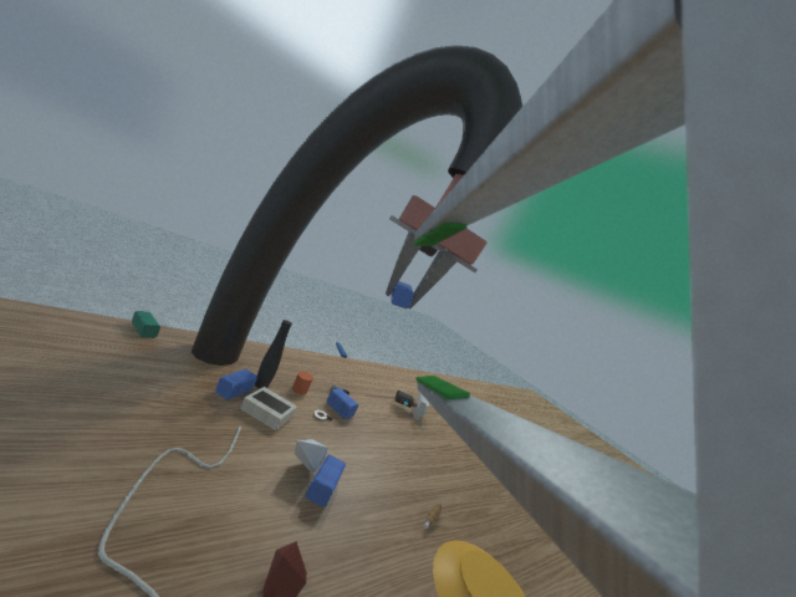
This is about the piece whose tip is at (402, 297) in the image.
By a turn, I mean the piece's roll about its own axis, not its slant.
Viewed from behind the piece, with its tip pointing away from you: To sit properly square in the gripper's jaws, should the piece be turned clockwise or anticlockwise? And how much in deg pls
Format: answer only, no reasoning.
12 degrees anticlockwise

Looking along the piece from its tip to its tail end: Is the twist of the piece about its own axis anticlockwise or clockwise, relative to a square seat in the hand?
anticlockwise

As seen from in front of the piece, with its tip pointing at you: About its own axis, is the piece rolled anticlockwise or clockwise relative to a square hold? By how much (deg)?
12 degrees anticlockwise
